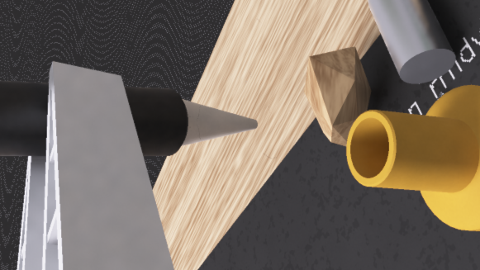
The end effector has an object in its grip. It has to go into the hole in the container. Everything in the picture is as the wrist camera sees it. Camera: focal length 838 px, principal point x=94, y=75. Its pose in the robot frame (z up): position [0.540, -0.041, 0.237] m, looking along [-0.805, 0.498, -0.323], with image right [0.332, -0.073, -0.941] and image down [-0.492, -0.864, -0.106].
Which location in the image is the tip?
x=254, y=124

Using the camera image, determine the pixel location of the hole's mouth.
x=369, y=147

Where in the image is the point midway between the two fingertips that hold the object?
x=74, y=109

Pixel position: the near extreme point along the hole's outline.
x=388, y=149

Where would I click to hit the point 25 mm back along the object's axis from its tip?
x=160, y=122

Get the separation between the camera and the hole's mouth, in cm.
20.2 cm

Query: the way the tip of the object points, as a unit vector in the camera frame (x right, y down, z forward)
[0.87, 0.05, 0.48]

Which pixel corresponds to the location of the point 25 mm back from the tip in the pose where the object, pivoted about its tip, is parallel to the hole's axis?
x=151, y=114

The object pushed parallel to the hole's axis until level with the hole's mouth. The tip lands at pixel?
x=358, y=134

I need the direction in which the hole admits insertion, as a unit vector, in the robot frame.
[0.00, 0.00, -1.00]

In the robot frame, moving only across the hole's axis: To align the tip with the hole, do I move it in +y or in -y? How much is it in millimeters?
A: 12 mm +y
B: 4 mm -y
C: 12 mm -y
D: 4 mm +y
B

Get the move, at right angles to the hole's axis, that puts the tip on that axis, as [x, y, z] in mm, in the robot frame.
[2.3, -4.4, 0.0]

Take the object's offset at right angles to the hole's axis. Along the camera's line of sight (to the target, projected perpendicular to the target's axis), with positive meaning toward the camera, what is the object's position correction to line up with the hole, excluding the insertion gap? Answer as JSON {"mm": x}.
{"mm": 4}

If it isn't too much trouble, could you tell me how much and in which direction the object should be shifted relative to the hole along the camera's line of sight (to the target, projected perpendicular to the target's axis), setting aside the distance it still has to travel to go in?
4 mm toward the camera

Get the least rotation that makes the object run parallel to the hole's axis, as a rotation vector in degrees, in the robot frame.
[-8, -7, 0]

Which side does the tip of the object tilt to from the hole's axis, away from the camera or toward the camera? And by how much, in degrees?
10.1° away

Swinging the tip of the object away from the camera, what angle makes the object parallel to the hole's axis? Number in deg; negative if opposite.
-10.1
